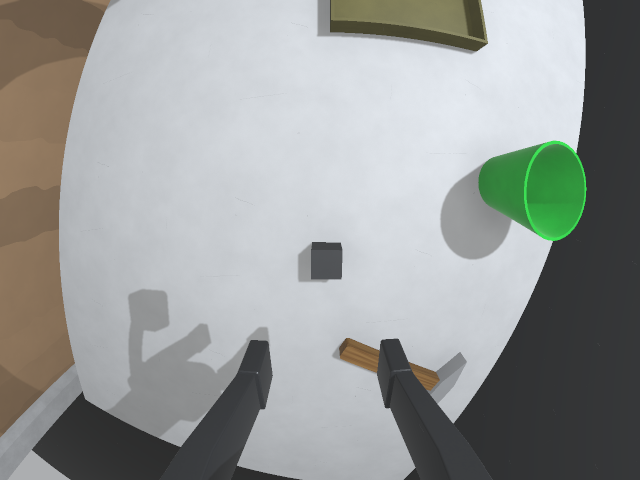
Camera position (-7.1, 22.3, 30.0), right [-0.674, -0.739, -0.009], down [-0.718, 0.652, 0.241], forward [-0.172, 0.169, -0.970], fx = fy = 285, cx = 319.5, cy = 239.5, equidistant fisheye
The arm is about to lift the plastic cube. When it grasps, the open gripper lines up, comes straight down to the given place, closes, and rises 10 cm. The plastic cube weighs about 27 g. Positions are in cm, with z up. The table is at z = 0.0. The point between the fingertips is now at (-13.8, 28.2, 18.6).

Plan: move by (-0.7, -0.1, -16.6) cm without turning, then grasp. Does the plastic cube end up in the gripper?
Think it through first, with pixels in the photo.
Open fingertips: (302, 263) and (354, 263)
Their height above the table: 2.0 cm
Way in: clear.
The fingers overlap it by 1.1 cm from their tips.
Width at the pads: 3.0 cm
Once gripped, the pads press on it head-on.
Weight: about 27 g
Center of mass: (326, 260), 0.2 cm horizontally from the middle of where it's gripped
The pads can hold that.
Answer: Yes.
